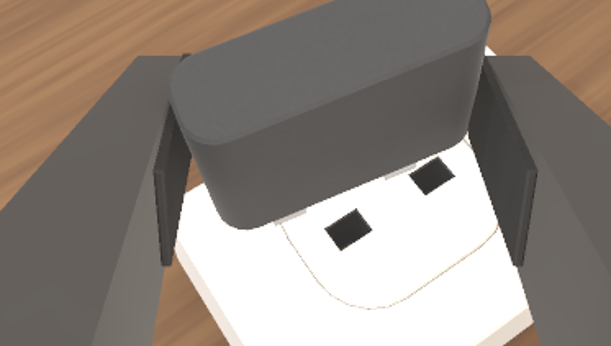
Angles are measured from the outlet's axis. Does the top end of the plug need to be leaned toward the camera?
No
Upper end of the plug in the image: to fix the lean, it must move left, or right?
right
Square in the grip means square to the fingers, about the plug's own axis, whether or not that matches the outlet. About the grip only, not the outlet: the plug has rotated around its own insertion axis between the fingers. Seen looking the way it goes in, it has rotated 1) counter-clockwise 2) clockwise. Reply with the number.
1
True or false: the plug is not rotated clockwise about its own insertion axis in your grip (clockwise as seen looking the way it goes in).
True
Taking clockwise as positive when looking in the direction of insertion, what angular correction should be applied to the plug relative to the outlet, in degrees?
-12°
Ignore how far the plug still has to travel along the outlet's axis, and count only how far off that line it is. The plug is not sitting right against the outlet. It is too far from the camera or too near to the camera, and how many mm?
Too near to the camera, by 8.9 mm.
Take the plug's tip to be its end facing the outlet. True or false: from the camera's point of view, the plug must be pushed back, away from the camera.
True
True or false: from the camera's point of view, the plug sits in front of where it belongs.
True
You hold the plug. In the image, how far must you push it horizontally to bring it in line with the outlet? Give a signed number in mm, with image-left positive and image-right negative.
-9.8 mm
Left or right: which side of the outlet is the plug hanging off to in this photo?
left
